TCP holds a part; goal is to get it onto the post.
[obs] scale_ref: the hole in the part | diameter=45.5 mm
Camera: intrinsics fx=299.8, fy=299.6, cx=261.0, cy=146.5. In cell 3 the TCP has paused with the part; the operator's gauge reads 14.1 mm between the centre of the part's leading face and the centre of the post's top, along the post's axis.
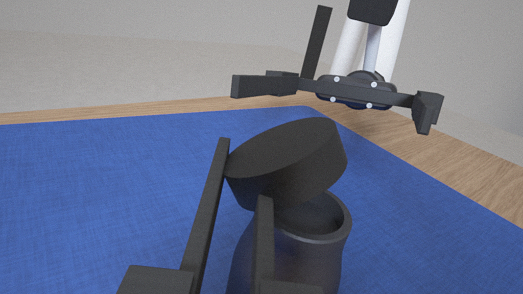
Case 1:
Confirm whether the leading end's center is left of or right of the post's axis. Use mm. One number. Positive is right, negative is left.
-10.3
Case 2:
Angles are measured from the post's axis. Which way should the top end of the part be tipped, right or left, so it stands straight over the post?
It should be tipped right.
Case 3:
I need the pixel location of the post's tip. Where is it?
[305, 205]
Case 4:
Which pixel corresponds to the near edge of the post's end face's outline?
[298, 236]
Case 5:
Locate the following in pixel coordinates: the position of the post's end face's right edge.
[351, 220]
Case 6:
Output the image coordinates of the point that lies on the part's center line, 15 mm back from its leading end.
[277, 145]
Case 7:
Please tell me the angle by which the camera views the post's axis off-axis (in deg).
54 degrees
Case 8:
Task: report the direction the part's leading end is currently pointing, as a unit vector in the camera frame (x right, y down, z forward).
[0.38, 0.87, 0.32]
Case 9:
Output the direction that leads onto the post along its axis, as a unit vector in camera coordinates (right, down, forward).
[-0.19, 0.87, 0.46]
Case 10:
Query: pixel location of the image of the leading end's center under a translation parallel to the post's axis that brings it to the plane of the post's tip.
[282, 201]
